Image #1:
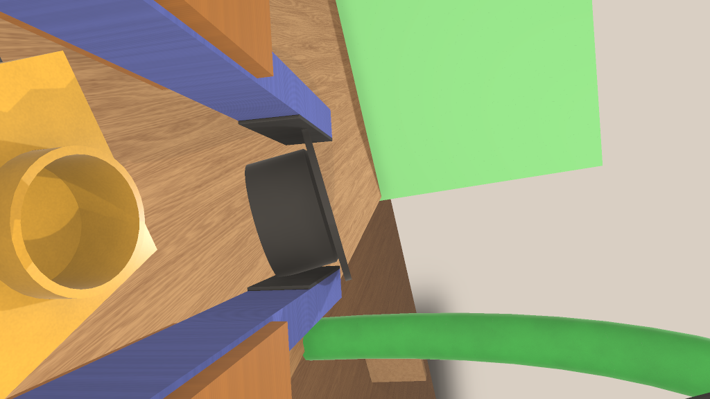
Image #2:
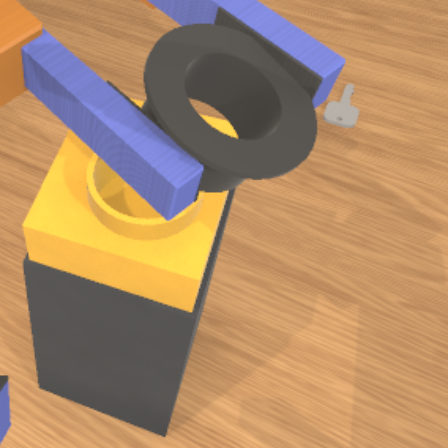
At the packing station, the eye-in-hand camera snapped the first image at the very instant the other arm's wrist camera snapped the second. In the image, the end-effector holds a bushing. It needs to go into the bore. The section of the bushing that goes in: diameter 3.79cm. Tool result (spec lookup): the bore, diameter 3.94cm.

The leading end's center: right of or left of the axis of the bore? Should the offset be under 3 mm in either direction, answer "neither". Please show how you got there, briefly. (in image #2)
Leading end at (196, 137), bore at (145, 174)
Gap along the axis ≈ 45.1 mm
Pushed straight in, it lands at (183, 217)
Its miss has a component of 42.3 px right
Scale that way ≈ 2.78 px/mm
Offset = 42.3 / 2.78 = 15.2 mm
Answer: Right
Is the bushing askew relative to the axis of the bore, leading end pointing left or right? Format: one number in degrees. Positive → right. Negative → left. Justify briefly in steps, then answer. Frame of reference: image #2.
Leading end at (196, 137)
20 mm back along its center line: (230, 97)
If it were straight, that would be at (204, 91)
The difference has a component of 27.5 px right
At about 3.76 px/mm, that's 27.5 / 3.76 = 7.3 mm
Its tail end leans asin(7.3 / 20) = 21° that way, so its leading end points left
Answer: -21
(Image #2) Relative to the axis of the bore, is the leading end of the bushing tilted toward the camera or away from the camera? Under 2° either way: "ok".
ok
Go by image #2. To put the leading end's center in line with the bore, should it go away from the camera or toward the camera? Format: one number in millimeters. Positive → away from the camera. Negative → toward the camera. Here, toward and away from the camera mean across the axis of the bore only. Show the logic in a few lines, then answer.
Image #2: leading end at (196, 137), bore at (145, 174)
Image #1: leading end at (265, 221), bore at (89, 221)
Let g be the gap along the axis, d the offset away from image #2's camera, and s the offset to the right in image #2
s ≈ 15.2 mm
In image #2 it looks 12.2 mm out along the axis: 0.59 g + 0.8 d - 0.04 s = 12.2
In image #1 it looks 47.4 mm out along the axis: 0.68 g - 0.46 d + 0.57 s = 47.4
Solving: g = 45.2 mm, d = -17.3 mm
Answer: 17.3
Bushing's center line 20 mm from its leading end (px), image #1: (325, 204)
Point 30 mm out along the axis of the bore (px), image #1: (177, 215)
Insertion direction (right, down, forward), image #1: [-0.97, 0.06, 0.24]
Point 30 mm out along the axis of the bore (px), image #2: (149, 122)
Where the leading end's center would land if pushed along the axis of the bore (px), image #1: (146, 228)
